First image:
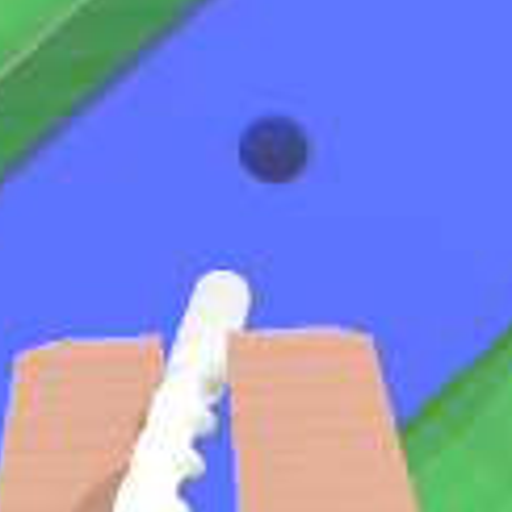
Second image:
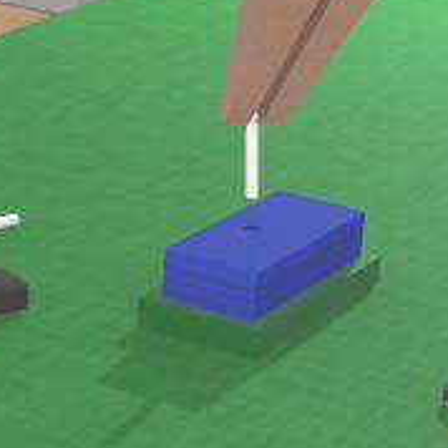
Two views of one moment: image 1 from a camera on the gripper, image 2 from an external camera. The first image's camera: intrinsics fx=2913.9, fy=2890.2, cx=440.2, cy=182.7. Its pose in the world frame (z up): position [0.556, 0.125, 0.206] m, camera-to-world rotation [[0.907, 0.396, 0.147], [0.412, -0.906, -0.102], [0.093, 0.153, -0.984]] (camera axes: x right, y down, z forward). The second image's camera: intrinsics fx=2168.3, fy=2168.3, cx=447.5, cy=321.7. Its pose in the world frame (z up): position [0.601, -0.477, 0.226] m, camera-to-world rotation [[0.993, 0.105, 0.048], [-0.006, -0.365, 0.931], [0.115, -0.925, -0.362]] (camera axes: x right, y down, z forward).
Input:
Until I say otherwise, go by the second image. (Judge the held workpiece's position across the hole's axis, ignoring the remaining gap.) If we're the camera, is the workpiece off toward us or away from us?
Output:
toward us

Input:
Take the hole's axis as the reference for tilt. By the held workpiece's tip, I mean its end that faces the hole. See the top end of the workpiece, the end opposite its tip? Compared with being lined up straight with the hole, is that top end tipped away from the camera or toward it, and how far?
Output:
Toward the camera, 2 degrees.

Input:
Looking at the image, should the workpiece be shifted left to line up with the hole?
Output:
No

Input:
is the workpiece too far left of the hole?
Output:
yes

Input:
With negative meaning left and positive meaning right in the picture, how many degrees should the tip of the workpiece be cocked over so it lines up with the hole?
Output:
-4°

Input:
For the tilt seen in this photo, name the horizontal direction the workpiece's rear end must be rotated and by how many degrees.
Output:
Right, 4°
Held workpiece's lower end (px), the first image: (222, 296)
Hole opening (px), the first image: (273, 152)
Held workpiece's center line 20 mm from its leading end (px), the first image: (198, 368)
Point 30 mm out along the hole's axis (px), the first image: (293, 232)
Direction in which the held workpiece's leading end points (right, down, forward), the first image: [-0.01, -0.15, 0.99]
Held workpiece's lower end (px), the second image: (251, 197)
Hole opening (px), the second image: (251, 227)
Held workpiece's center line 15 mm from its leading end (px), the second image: (252, 145)
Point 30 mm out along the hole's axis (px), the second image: (260, 125)
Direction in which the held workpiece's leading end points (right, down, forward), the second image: [-0.04, 0.92, 0.40]
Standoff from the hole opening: 12 mm
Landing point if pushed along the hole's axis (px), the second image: (248, 236)
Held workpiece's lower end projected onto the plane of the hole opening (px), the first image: (218, 261)

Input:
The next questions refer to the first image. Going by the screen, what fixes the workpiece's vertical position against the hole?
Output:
Bring it higher

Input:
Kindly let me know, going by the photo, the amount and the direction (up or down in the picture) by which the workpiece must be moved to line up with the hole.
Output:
Up, 7 mm
